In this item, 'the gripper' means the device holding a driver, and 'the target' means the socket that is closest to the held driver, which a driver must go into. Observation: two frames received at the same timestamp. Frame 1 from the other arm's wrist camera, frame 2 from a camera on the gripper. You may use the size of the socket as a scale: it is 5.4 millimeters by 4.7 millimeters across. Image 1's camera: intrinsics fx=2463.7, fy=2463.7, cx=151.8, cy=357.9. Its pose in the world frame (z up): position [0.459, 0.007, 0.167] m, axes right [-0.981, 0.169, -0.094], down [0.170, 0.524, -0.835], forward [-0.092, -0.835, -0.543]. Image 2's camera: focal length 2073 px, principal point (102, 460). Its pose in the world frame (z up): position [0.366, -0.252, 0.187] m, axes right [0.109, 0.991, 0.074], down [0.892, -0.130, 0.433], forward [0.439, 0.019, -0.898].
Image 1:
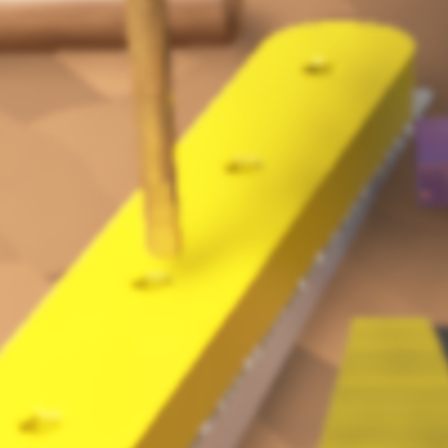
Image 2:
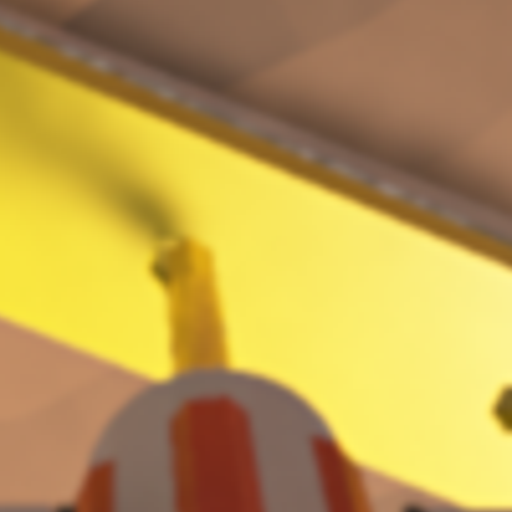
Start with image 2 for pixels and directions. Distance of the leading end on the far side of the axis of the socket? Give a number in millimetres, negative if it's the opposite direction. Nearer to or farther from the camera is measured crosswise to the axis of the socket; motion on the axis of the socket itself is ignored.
-1.8
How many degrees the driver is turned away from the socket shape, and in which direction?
23.3° counterclockwise
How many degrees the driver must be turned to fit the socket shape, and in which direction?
23.3° clockwise
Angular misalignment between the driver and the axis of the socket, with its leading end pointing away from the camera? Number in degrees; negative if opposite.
0.0
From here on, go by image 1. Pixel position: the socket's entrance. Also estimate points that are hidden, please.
(150, 282)
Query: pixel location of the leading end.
(164, 252)
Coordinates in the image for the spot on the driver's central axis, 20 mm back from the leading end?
(153, 94)
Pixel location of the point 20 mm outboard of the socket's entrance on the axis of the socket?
(138, 126)
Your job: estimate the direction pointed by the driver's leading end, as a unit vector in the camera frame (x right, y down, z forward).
[0.07, 0.88, 0.48]
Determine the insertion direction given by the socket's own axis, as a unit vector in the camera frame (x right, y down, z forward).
[0.07, 0.88, 0.48]
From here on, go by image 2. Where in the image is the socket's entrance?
(178, 266)
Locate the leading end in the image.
(189, 260)
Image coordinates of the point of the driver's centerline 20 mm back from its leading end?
(199, 343)
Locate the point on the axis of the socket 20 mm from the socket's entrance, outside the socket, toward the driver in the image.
(186, 346)
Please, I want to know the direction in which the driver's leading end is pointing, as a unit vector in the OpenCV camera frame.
[0.00, -0.41, 0.91]
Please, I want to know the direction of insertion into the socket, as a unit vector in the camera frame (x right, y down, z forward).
[0.00, -0.41, 0.91]
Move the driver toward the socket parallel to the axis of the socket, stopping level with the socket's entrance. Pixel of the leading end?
(187, 245)
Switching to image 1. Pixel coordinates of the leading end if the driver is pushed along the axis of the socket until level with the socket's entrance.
(166, 284)
